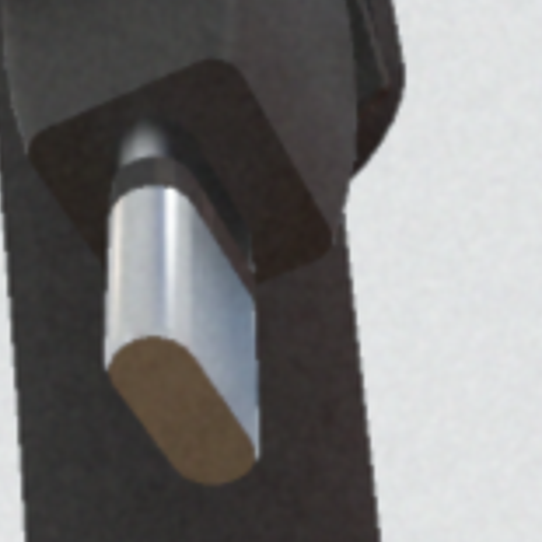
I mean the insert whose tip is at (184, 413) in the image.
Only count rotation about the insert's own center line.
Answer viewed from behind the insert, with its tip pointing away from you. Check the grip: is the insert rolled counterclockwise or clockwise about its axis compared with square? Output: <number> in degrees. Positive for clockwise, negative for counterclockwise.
-18.8
